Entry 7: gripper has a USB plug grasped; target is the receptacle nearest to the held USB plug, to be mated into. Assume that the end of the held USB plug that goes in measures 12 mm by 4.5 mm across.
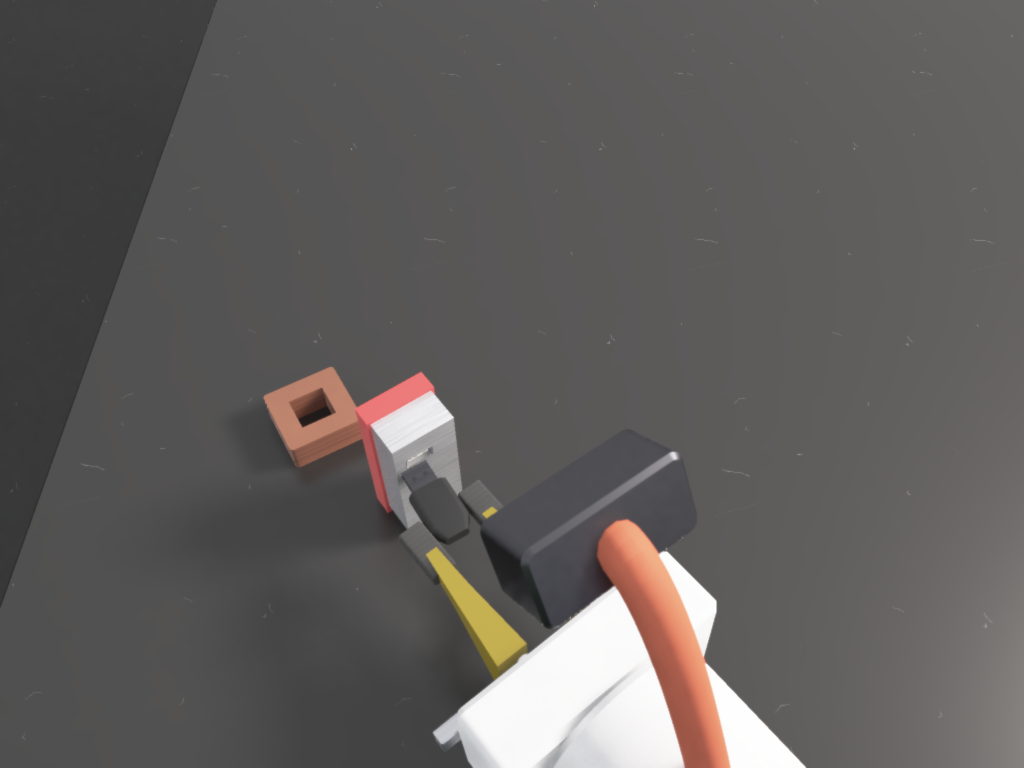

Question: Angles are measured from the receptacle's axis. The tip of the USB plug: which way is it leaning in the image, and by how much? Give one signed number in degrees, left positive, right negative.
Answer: -4°
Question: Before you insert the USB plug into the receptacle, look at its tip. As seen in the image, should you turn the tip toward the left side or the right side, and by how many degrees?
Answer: The left side, 4 degrees
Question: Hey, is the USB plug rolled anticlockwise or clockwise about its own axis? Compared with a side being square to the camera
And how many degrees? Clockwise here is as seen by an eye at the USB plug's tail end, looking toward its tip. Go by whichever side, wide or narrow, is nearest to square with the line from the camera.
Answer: 10° clockwise
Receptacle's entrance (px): (419, 457)
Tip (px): (414, 468)
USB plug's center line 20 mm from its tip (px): (436, 503)
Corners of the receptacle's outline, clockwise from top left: (406, 461), (431, 446), (432, 453), (407, 467)
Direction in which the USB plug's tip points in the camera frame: [-0.52, -0.68, 0.52]
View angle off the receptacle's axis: 60°
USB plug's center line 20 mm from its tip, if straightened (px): (439, 502)
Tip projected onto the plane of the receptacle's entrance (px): (410, 464)
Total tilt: 4°
